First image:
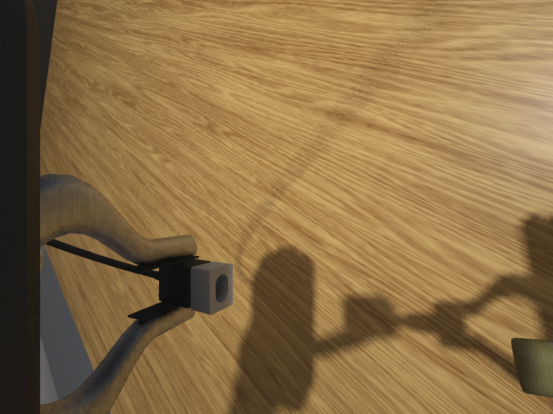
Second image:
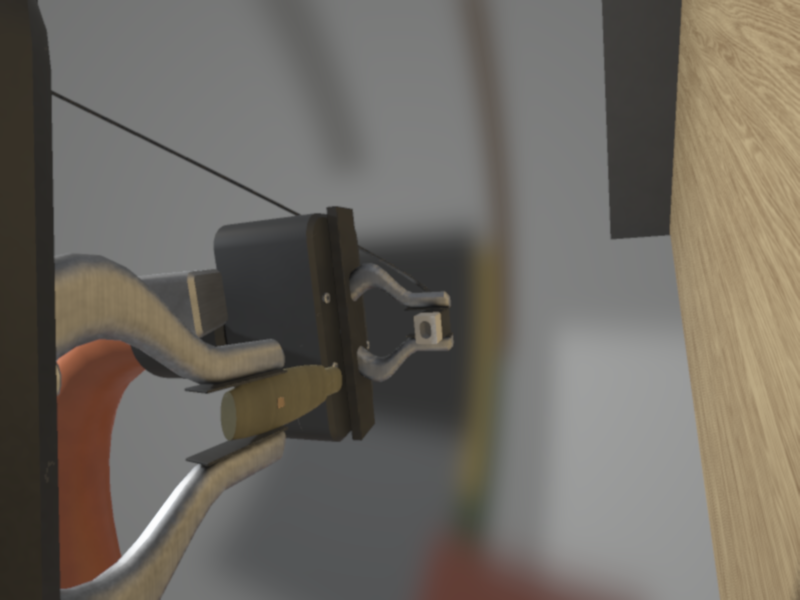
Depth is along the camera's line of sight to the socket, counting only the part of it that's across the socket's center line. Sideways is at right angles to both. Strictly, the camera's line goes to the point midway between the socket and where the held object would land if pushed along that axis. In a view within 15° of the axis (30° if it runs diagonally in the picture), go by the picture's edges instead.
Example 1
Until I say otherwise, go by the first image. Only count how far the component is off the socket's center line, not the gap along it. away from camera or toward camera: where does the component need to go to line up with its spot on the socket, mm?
away from camera, 5 mm
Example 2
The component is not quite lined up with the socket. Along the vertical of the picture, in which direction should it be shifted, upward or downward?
Upward
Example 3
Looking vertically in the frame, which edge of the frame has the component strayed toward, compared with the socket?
The bottom edge
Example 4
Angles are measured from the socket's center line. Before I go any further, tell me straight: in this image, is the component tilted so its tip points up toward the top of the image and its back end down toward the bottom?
No
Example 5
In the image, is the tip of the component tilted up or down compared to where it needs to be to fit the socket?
down
